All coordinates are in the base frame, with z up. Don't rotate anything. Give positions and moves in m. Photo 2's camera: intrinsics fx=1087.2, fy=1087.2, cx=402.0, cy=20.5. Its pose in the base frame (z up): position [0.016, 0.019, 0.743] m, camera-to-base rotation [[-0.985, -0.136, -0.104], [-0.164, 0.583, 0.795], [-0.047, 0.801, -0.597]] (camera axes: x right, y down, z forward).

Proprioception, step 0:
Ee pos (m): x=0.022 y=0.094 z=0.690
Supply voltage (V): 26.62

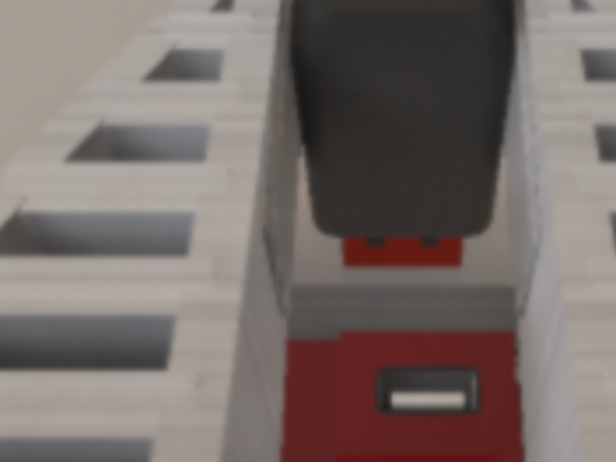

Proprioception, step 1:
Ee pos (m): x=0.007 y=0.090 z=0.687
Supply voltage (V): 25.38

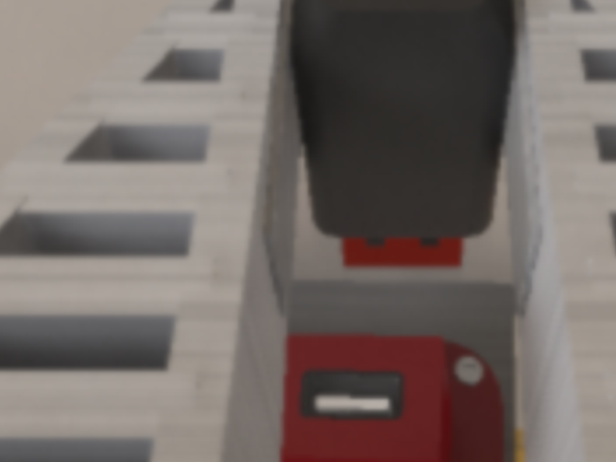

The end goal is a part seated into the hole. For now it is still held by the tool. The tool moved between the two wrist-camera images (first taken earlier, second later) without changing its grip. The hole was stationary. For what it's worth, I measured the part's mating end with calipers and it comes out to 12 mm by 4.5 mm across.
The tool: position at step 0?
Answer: x=0.022 y=0.094 z=0.690
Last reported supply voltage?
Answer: 25.38 V
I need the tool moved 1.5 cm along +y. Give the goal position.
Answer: x=0.007 y=0.105 z=0.687
